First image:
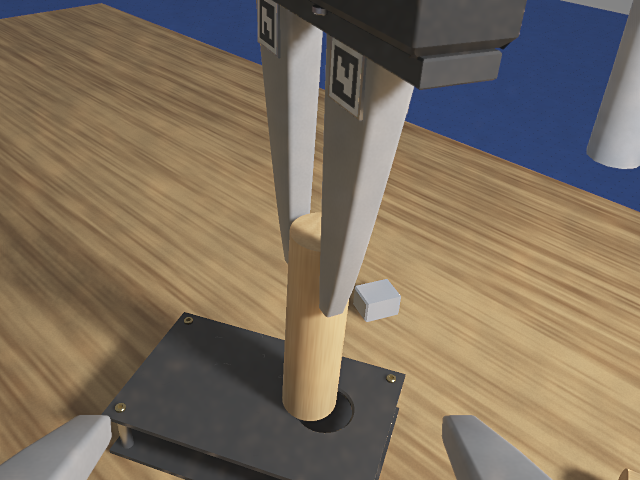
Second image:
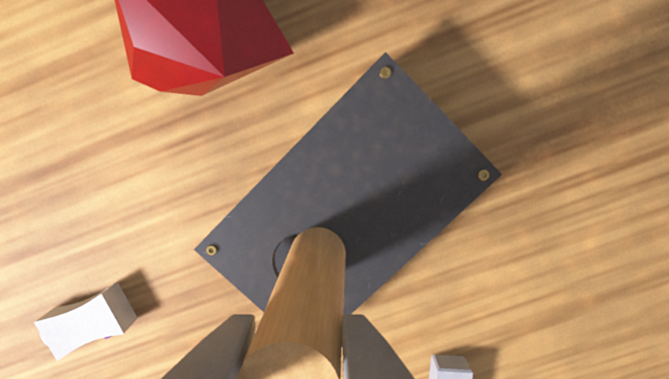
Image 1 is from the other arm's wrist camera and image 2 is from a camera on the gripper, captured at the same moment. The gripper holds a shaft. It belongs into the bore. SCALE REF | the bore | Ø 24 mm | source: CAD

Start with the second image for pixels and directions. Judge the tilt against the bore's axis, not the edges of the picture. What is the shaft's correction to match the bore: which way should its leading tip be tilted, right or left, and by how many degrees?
Left, 2 degrees

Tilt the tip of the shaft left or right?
Left

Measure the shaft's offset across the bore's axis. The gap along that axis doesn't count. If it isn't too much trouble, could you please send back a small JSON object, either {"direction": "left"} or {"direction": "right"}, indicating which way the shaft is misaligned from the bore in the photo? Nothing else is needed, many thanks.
{"direction": "right"}

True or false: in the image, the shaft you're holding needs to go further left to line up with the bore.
True

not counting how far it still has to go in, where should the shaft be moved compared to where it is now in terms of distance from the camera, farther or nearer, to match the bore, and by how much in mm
farther, 4.7 mm
